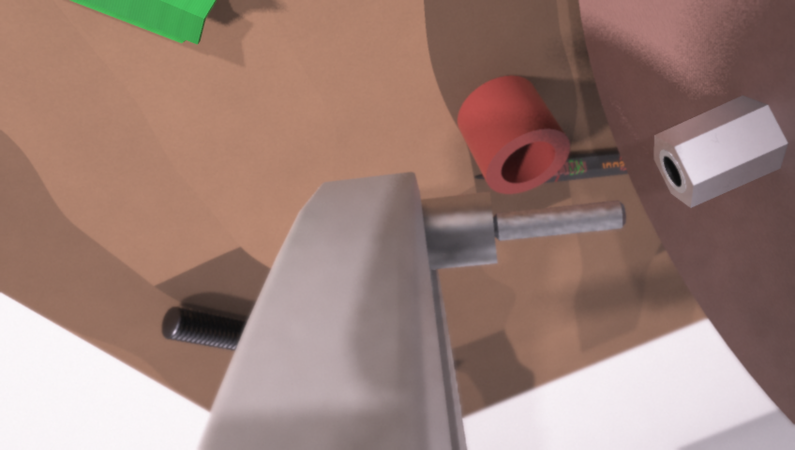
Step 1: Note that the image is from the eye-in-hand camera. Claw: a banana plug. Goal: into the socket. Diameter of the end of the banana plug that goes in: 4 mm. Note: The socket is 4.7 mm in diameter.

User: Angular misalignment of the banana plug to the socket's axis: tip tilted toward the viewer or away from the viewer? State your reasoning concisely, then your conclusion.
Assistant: If it were straight, the banana plug would be seen about 77° from end-on
It's seen about 79° from end-on
Its tail end leans 79 - 77 = 2° away from the viewer, so its tip points toward the viewer
Answer: Toward

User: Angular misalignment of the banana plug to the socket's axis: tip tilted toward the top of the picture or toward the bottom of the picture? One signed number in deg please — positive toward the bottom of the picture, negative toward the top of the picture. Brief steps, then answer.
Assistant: Tip at [623, 213]
20 mm back along its center line: [479, 228]
If it were straight, that would be at [491, 272]
The difference has a component of 44.9 px toward the top of the picture
At about 7.04 px/mm, that's 44.9 / 7.04 = 6.4 mm
Its tail end leans asin(6.4 / 20) = 19° that way, so its tip points toward the bottom of the picture
Answer: 19

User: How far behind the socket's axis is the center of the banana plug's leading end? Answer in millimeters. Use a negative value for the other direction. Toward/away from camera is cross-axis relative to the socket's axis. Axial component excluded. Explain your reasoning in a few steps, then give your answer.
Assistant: Tip at [623, 213], socket at [672, 171]
Gap along the axis ≈ 8.1 mm
Pushed straight in, it lands at [678, 189]
Its miss has a component of 2.9 px away from the viewer
Scale that way ≈ 2.46 px/mm
Offset = 2.9 / 2.46 = 1.2 mm
Answer: 1.2

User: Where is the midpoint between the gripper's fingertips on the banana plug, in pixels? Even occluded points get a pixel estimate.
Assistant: [382, 213]

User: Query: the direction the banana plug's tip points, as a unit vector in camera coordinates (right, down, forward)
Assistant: [0.98, -0.10, -0.15]

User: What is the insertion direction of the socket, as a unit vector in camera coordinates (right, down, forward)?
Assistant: [0.91, -0.41, -0.08]

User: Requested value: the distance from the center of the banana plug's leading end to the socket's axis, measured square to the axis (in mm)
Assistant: 2.9 mm
